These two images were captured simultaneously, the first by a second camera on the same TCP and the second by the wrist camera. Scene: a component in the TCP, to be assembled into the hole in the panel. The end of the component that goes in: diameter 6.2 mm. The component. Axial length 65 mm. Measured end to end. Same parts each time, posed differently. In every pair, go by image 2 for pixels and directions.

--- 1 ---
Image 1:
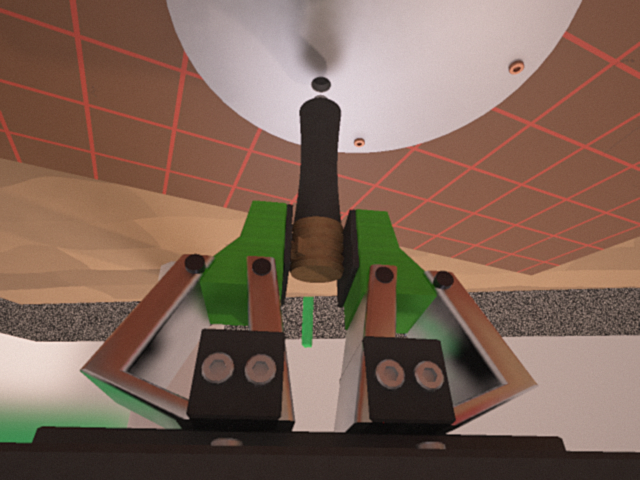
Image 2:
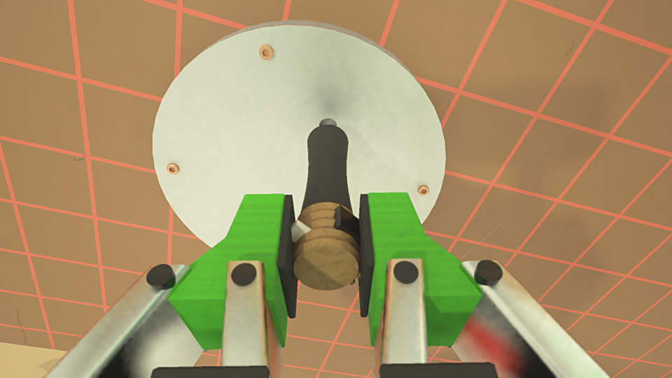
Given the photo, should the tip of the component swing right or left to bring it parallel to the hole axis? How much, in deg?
0.0°
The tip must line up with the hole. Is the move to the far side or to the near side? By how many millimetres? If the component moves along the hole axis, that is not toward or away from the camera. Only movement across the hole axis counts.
0 mm
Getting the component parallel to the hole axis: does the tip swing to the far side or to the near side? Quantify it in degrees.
0.0°
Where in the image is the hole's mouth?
(328, 127)
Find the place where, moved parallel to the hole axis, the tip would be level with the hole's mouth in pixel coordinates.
(328, 127)
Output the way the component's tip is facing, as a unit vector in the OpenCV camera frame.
[-0.01, -0.57, 0.82]

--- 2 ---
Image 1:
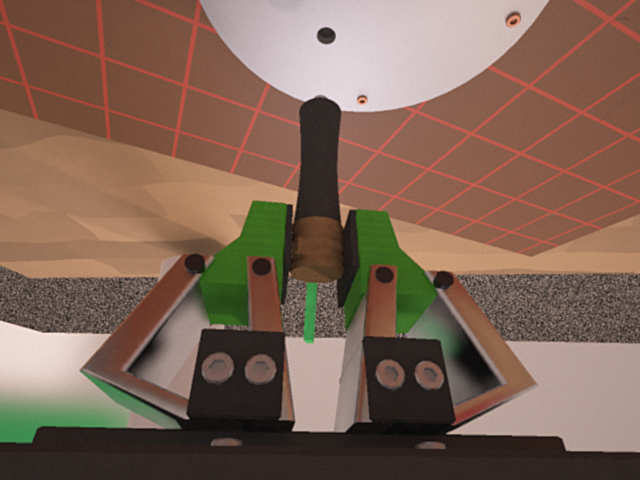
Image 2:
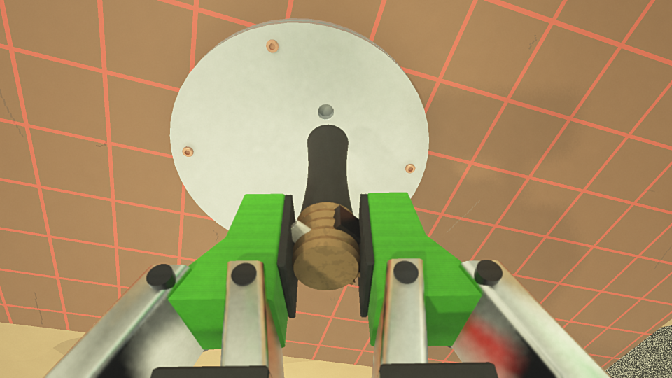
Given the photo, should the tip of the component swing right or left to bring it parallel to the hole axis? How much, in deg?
Left, 1.7°
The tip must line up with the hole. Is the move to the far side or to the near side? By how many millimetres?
Far side, 3 mm
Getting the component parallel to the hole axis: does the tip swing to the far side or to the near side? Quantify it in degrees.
Far side, 0.1°
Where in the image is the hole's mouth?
(325, 112)
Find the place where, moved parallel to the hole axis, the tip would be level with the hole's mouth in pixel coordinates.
(326, 105)
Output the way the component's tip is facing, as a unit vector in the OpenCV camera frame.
[-0.01, -0.57, 0.82]

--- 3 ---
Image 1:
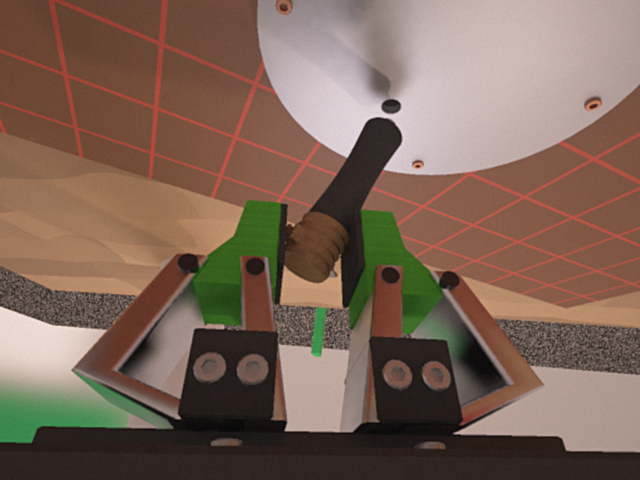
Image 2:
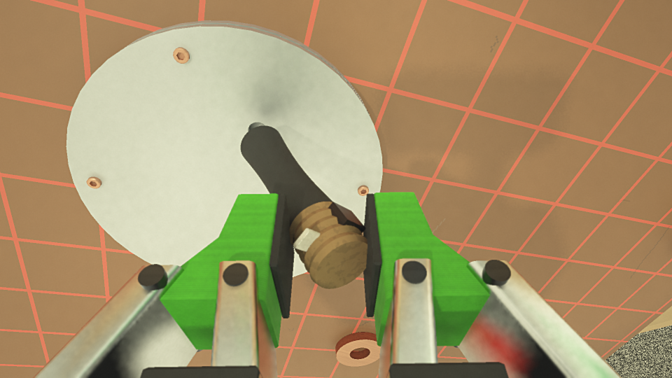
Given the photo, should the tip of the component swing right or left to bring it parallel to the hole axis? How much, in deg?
Right, 20.9°
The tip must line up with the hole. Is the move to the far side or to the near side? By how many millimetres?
Far side, 1 mm
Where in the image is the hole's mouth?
(257, 131)
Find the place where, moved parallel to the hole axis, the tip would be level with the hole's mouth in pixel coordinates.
(258, 128)
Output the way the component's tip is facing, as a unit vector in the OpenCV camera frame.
[-0.46, -0.54, 0.70]

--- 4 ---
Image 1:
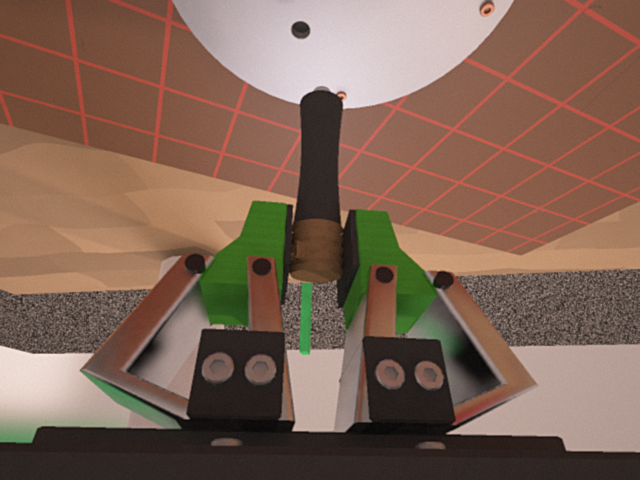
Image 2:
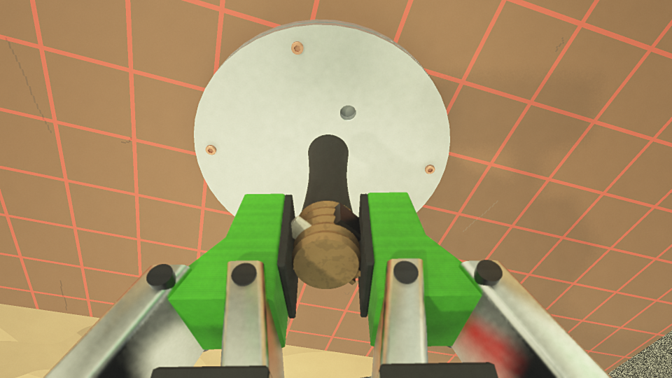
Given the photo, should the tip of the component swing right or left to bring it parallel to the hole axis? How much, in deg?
Right, 0.2°
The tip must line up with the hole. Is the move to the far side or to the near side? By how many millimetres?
Far side, 1 mm
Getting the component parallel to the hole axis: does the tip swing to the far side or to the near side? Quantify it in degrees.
Near side, 6.8°
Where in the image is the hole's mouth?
(347, 113)
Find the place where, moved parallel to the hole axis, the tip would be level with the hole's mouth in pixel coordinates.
(328, 112)
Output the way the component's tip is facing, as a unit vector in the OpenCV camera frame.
[-0.01, -0.50, 0.87]

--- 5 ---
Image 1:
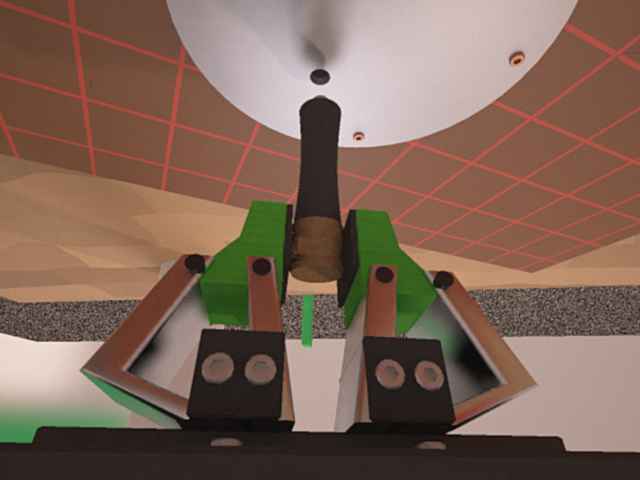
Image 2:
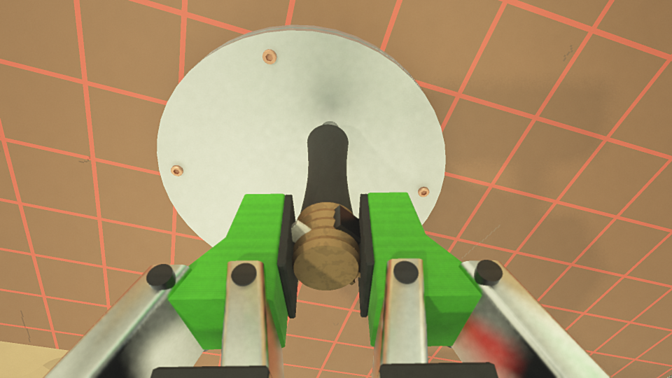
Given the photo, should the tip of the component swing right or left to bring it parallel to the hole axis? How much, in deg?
0.0°
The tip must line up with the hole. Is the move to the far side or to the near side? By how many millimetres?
Far side, 2 mm
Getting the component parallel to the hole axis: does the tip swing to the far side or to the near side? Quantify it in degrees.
0.0°
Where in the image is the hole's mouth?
(329, 129)
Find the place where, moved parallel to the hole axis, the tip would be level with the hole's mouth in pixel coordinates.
(328, 125)
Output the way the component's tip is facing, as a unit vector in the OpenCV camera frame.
[-0.01, -0.57, 0.82]

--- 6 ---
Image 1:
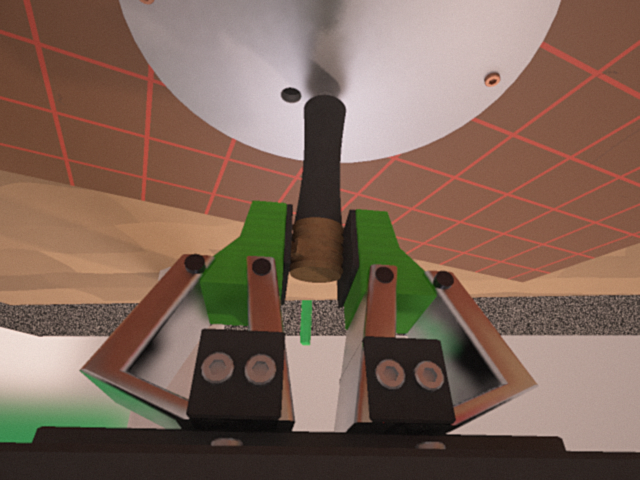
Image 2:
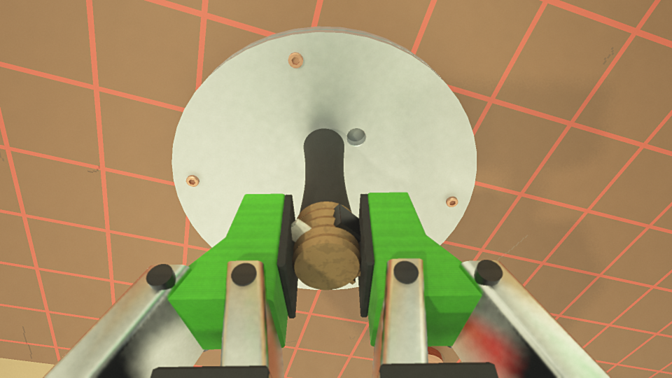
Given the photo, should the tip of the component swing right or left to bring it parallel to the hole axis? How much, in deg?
Right, 1.2°
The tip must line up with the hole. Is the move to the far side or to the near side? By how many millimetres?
0 mm
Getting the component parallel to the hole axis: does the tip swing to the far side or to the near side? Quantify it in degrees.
Near side, 1.4°
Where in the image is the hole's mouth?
(356, 137)
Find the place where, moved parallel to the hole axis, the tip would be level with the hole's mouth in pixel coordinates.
(323, 140)
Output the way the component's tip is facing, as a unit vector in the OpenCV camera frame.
[-0.04, -0.54, 0.84]
